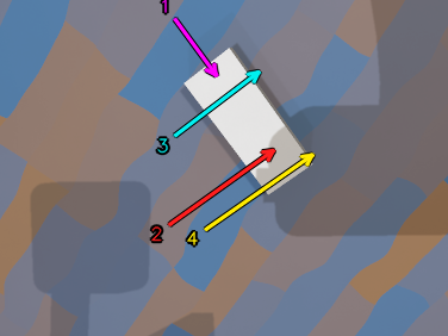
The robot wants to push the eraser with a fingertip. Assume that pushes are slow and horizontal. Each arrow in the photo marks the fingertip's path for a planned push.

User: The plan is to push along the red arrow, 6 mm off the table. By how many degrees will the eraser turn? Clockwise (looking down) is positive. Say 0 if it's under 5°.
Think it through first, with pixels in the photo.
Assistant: The push goes from (170, 224) to (273, 150).
In the photo, it goes mostly right.
The center of mass is at (250, 122).
The push's line passes below the center of mass.
Pushing right, below the center of mass, turns it counterclockwise.
Answer: -33
